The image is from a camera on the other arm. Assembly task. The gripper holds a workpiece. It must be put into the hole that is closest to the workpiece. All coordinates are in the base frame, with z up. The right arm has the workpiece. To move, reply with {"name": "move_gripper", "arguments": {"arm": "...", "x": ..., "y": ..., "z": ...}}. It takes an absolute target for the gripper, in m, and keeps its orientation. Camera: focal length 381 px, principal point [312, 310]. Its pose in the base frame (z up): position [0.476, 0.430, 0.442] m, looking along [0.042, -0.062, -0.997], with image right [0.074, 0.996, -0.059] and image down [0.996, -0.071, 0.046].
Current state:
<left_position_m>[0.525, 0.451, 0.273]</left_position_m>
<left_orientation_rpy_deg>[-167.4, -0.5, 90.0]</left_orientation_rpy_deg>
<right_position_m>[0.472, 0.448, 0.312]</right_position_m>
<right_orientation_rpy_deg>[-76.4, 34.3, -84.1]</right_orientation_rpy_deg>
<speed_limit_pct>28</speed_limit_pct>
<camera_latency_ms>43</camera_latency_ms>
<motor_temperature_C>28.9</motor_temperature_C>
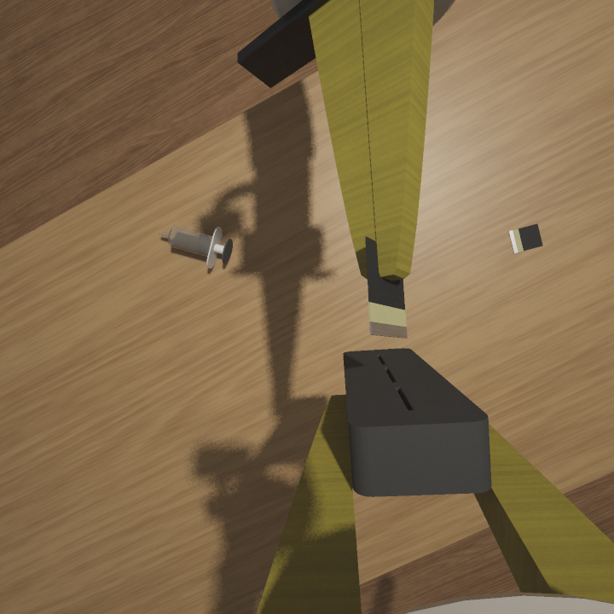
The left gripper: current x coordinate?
0.525 m
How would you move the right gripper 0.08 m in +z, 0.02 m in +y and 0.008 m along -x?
{"name": "move_gripper", "arguments": {"arm": "right", "x": 0.464, "y": 0.468, "z": 0.392}}
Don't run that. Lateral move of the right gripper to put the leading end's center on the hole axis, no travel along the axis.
{"name": "move_gripper", "arguments": {"arm": "right", "x": 0.472, "y": 0.451, "z": 0.313}}
